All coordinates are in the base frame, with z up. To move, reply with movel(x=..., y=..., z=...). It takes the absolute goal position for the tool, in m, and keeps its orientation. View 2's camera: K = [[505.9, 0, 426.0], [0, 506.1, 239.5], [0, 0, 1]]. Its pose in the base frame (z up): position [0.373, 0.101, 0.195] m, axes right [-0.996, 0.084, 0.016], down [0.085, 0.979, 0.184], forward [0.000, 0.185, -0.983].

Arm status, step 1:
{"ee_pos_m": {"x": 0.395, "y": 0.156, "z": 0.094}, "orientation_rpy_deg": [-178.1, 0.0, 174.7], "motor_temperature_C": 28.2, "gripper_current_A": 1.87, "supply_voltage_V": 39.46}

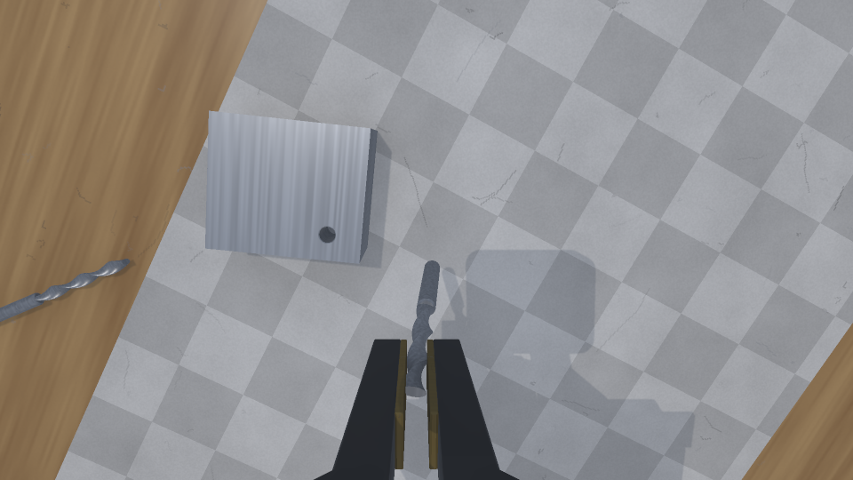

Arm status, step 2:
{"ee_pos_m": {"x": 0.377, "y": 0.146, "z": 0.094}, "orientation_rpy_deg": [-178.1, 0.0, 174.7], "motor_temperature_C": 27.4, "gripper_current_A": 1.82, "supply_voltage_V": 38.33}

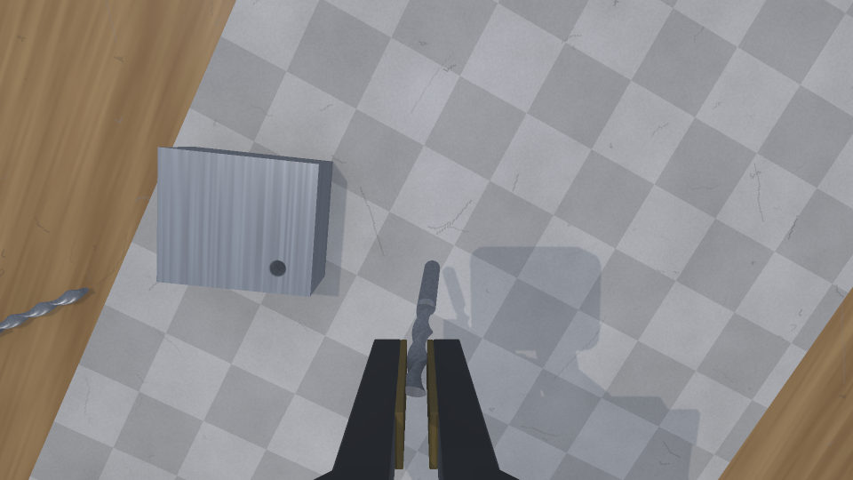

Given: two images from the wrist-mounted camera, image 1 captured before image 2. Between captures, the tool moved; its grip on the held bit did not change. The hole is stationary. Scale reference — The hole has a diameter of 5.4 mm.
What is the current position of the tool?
{"x": 0.377, "y": 0.146, "z": 0.094}
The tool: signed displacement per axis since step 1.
{"x": -0.018, "y": -0.010, "z": 0.000}
